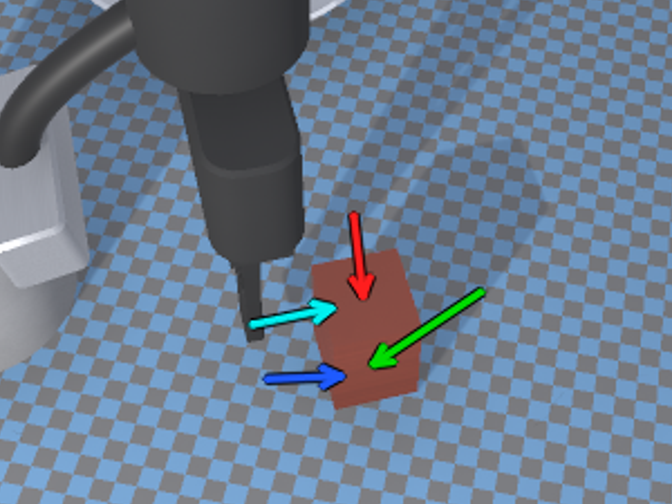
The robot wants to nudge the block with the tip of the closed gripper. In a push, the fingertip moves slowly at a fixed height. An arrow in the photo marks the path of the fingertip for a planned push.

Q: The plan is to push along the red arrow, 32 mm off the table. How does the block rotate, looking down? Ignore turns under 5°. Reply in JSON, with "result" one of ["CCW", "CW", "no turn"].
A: {"result": "no turn"}
